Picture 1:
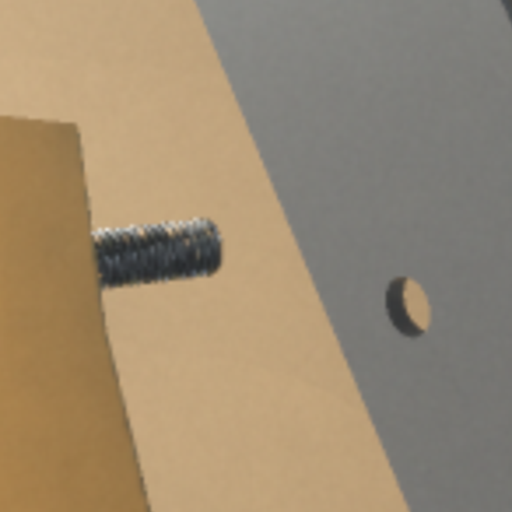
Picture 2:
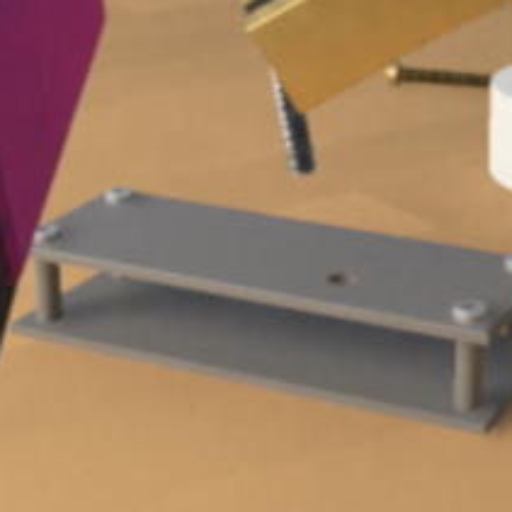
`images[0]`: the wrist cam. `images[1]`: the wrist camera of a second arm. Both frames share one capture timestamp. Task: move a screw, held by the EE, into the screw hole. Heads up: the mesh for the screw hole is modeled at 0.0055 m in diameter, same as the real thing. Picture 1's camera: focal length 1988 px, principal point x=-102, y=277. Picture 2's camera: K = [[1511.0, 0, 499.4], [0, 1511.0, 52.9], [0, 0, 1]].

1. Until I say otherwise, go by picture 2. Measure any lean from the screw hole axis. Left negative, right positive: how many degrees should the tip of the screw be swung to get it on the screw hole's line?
-10°
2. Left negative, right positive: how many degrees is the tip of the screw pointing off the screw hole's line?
10°
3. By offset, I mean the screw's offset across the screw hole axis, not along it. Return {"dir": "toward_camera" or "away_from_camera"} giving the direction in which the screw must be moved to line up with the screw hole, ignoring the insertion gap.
{"dir": "toward_camera"}
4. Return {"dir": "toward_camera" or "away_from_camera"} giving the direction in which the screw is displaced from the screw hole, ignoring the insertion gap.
{"dir": "away_from_camera"}
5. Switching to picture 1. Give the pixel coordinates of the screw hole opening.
x=407, y=307
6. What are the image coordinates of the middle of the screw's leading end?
x=209, y=247
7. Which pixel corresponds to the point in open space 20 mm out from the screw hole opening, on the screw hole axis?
x=226, y=361
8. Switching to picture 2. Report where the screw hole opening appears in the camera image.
x=341, y=279
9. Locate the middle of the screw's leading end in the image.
x=304, y=171
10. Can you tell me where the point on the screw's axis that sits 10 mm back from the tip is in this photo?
x=294, y=121
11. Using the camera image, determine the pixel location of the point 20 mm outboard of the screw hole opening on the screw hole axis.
x=340, y=177
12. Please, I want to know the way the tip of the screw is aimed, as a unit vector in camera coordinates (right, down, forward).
[0.15, 0.95, 0.26]
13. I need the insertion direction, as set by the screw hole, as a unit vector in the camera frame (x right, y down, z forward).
[-0.02, 0.97, 0.24]
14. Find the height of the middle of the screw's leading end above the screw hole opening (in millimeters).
19.0
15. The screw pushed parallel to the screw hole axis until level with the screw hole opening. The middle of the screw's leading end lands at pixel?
x=305, y=266
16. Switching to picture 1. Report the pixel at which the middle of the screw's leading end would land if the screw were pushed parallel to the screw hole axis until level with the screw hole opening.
x=383, y=201
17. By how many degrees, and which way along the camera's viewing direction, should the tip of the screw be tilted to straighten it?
6° away from the camera
